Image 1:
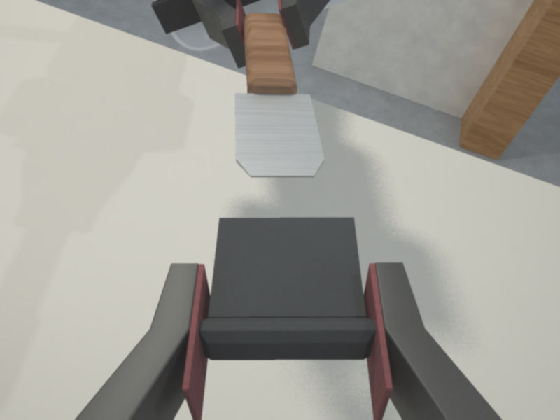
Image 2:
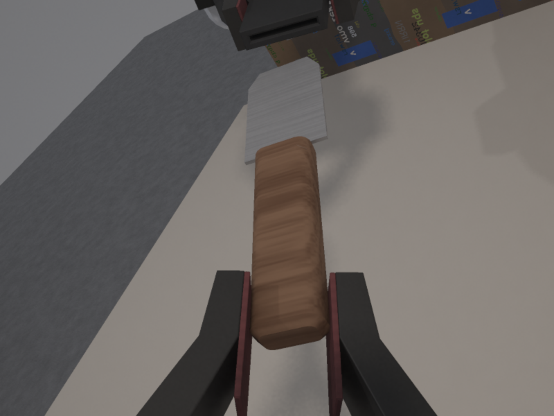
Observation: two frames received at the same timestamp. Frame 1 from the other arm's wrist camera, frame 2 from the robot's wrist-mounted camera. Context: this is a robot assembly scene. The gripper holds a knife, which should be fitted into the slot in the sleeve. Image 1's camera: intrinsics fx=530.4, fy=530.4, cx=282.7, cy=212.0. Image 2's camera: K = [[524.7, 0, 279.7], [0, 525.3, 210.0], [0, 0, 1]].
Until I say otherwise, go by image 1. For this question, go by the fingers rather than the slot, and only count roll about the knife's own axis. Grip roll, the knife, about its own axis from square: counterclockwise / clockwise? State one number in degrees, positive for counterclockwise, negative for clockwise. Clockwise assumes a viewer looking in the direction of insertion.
22
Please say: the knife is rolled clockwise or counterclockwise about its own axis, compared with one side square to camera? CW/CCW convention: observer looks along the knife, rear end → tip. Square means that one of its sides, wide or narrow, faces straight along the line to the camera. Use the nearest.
Counterclockwise
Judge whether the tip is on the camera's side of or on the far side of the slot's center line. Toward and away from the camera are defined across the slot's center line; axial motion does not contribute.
Far side
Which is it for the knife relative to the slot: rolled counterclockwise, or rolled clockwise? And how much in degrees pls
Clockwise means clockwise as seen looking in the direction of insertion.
Counterclockwise, 4°
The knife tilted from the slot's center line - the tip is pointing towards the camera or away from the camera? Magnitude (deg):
Towards, 5°
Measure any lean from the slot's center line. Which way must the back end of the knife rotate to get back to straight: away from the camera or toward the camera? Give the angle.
Toward the camera, 5°
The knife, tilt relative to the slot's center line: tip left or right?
Right
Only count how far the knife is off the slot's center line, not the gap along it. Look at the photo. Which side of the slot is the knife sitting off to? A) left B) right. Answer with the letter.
A
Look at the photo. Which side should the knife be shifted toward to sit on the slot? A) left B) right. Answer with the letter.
B
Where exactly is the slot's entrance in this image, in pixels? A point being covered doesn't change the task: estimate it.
(286, 227)
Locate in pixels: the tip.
(282, 176)
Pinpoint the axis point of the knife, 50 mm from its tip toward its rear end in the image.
(272, 91)
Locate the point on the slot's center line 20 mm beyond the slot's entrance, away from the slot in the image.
(286, 174)
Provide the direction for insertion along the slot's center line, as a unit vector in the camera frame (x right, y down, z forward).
[0.00, 0.74, -0.67]
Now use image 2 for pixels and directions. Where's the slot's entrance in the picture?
(282, 30)
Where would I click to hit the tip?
(283, 66)
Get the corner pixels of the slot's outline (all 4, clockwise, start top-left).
(248, 37), (316, 18), (317, 23), (250, 42)
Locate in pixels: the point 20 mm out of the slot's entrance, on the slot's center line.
(277, 54)
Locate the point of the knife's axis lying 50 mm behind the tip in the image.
(285, 157)
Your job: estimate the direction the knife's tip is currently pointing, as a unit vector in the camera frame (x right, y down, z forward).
[-0.01, -0.74, 0.68]
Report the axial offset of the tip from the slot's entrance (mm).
23 mm
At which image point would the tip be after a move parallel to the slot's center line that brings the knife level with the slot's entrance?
(288, 38)
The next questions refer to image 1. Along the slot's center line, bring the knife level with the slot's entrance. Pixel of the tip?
(282, 236)
